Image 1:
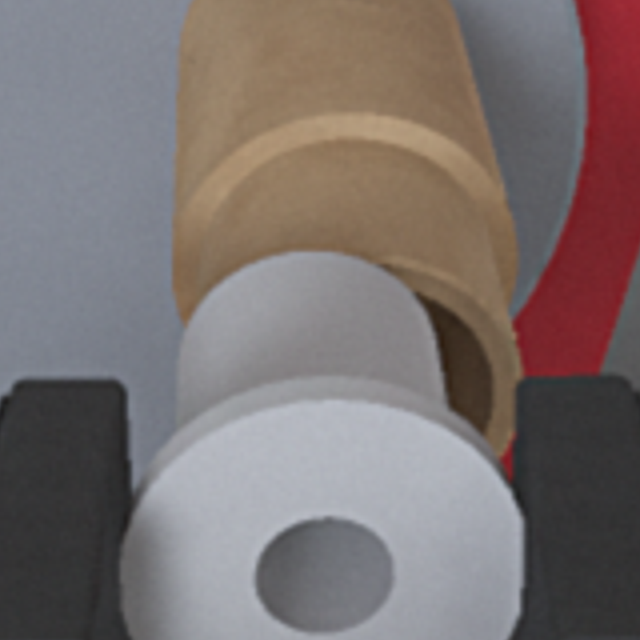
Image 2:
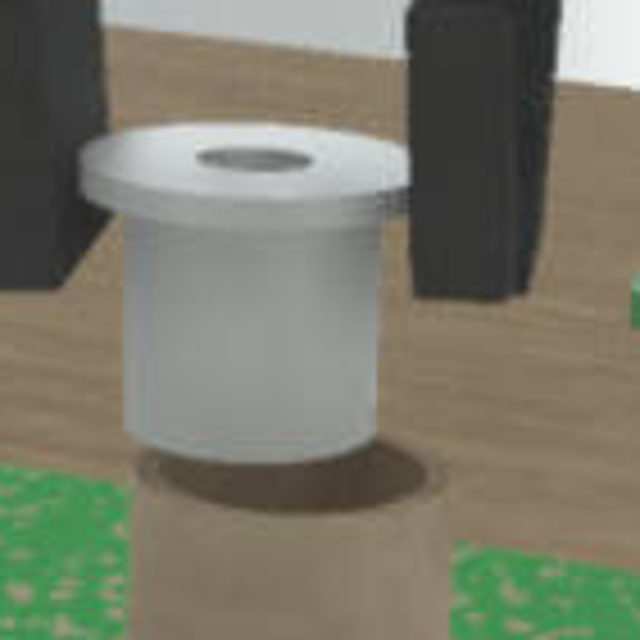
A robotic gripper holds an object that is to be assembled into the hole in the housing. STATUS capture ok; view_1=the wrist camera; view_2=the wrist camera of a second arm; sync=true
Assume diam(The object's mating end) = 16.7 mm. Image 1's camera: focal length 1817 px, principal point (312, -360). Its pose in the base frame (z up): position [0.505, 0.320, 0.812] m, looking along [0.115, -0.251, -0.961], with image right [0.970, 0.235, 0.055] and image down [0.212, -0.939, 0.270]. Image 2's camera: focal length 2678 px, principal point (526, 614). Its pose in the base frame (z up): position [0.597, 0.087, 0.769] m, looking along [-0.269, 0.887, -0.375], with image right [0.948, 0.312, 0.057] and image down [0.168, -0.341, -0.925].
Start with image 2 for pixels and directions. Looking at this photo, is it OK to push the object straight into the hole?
No. Shift the object 2.9 mm right and 4.6 mm closer to the camera. Then guide it straight in.

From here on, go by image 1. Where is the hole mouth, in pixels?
(361, 400)

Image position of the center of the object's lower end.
(308, 365)

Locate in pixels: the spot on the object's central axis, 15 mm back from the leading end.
(321, 535)

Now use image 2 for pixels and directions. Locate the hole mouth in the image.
(293, 468)

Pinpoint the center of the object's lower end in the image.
(250, 423)

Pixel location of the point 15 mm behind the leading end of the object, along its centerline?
(254, 204)

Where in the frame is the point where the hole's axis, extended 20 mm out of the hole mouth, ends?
(300, 170)

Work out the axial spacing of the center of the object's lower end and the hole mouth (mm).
1.5 mm

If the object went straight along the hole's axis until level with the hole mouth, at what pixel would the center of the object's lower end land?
(250, 445)

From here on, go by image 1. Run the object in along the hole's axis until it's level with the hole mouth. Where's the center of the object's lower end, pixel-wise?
(306, 349)
